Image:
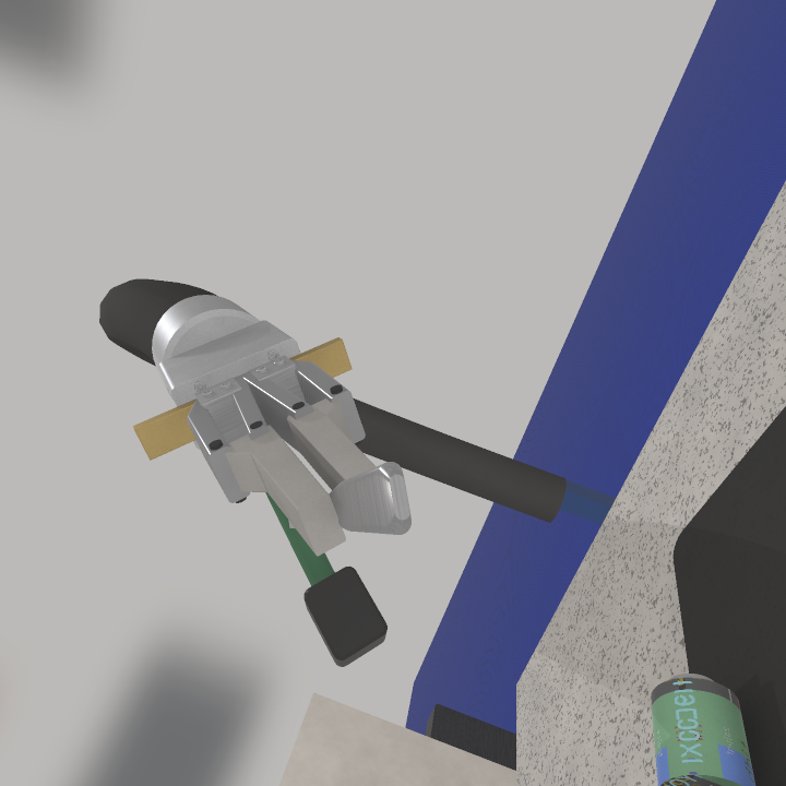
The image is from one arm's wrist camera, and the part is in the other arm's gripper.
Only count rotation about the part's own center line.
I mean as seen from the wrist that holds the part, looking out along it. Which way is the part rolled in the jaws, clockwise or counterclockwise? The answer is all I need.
Counterclockwise
